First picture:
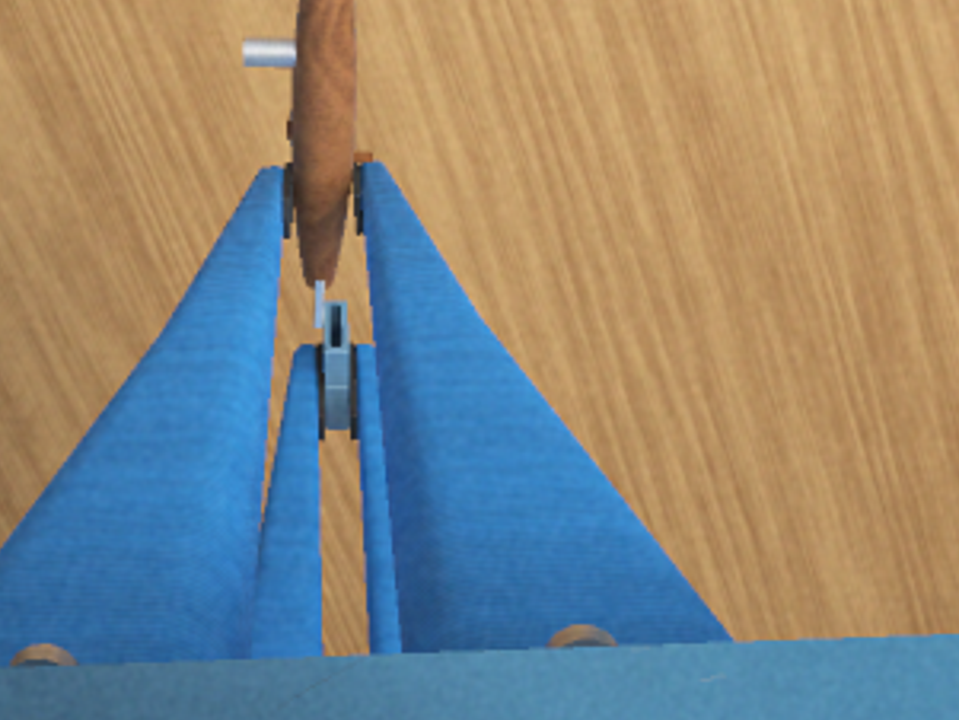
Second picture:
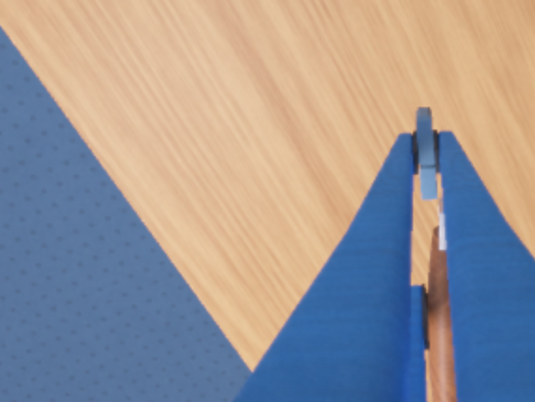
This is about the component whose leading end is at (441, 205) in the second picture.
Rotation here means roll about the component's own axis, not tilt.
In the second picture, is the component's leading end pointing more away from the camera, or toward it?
Toward
